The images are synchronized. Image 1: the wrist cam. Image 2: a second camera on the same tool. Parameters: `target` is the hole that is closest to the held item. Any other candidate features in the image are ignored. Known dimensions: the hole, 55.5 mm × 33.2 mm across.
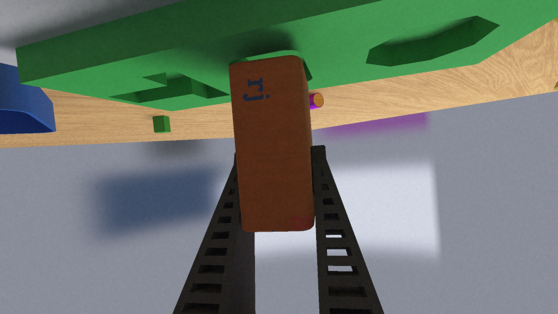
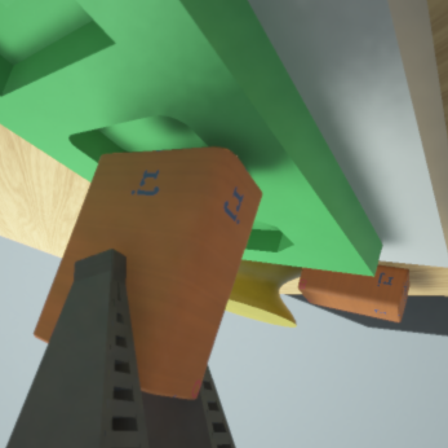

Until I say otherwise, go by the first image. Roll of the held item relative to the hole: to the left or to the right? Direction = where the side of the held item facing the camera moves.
right

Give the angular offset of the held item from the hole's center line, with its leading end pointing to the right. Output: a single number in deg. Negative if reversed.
1

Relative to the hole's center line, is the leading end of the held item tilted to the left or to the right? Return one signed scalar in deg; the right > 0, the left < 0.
1

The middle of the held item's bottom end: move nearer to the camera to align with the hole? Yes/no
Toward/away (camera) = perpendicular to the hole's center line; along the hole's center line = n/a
no

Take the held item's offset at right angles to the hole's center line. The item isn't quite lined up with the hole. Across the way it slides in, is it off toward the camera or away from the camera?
toward

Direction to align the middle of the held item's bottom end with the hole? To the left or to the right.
right

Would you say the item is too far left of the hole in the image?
Yes
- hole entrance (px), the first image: (276, 73)
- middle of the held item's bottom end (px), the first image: (274, 77)
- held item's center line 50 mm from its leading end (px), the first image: (283, 185)
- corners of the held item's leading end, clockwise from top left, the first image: (226, 64), (298, 53), (307, 85), (259, 91)
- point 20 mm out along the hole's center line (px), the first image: (279, 111)
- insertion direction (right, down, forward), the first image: [-0.10, -0.99, -0.03]
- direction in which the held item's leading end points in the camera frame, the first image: [-0.08, -1.00, -0.04]
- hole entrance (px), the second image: (141, 154)
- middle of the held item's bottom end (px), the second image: (177, 174)
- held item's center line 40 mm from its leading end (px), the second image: (135, 292)
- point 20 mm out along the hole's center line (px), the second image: (123, 207)
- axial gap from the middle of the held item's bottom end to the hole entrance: 6.7 mm
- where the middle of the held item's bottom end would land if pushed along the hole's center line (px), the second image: (183, 154)
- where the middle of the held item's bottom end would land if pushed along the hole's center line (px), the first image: (273, 62)

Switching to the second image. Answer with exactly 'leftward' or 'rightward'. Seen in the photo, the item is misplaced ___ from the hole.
rightward

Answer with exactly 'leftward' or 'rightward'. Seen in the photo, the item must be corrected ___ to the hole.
leftward
